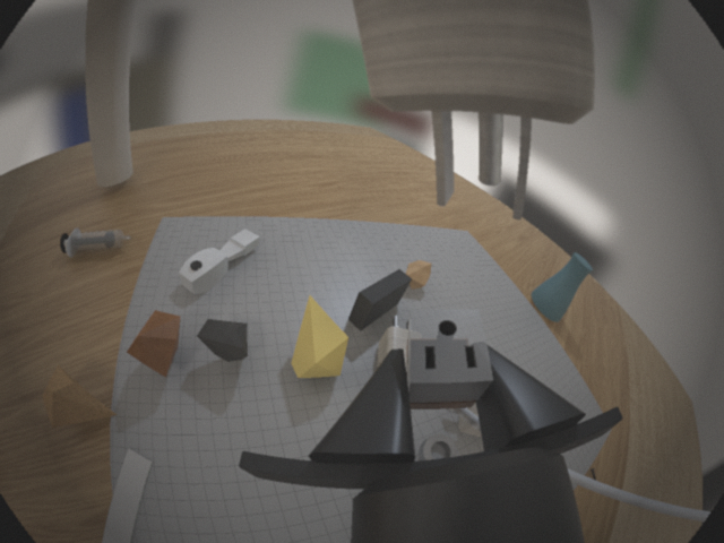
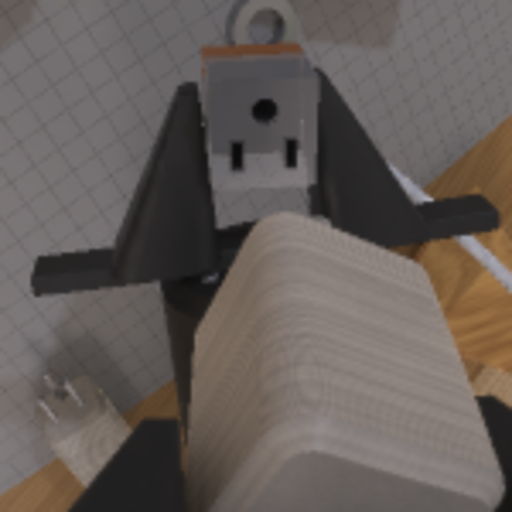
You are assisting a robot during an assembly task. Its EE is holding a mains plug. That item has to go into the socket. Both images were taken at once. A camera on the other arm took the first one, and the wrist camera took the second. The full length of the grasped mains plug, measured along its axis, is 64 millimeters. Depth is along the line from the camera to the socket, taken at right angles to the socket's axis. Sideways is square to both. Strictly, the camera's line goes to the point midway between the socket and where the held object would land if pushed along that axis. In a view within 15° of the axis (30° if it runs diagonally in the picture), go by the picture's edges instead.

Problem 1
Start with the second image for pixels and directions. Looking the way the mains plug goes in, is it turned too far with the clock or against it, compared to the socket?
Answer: With it
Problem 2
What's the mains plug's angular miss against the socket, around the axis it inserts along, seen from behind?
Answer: 24.8 degrees clockwise
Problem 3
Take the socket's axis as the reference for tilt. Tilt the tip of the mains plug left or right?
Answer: Left
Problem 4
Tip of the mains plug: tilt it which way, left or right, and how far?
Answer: 3.9° to the left
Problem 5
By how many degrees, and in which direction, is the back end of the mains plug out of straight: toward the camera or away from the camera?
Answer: 3.4°, toward the camera
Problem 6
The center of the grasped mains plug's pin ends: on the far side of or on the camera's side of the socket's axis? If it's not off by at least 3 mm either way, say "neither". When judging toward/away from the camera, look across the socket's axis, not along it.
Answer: neither
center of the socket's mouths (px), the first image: (449, 342)
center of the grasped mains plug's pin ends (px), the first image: (485, 193)
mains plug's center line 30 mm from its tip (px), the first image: (479, 25)
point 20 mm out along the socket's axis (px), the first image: (461, 301)
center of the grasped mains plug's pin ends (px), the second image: (301, 253)
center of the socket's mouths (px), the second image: (264, 135)
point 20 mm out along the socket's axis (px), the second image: (277, 174)
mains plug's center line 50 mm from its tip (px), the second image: (331, 459)
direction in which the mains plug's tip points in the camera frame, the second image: [0.13, -0.41, 0.90]
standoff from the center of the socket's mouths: 50.3 mm
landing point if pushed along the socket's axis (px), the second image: (263, 136)
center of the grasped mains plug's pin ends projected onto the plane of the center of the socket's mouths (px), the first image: (449, 343)
